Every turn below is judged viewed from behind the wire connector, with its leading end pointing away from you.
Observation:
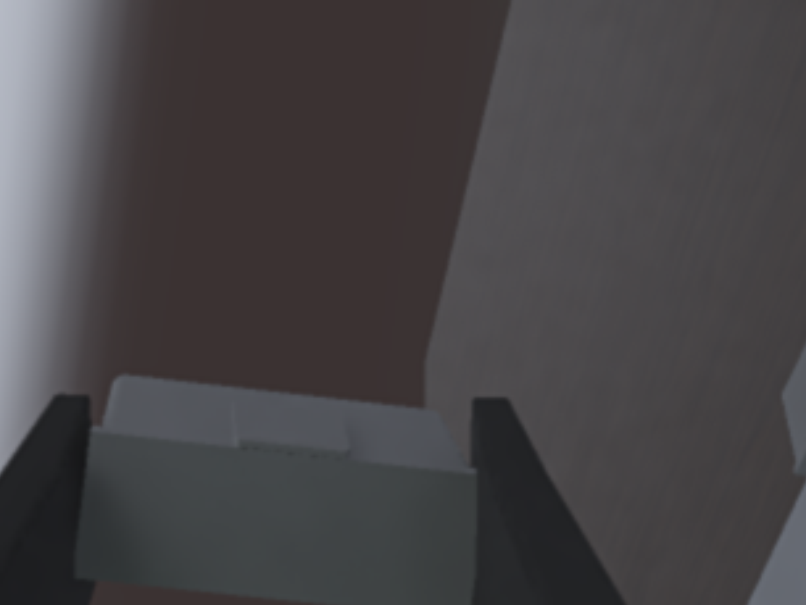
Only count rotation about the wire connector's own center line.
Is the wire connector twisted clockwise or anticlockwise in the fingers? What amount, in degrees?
7° clockwise

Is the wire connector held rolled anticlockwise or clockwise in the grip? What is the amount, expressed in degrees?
7° clockwise
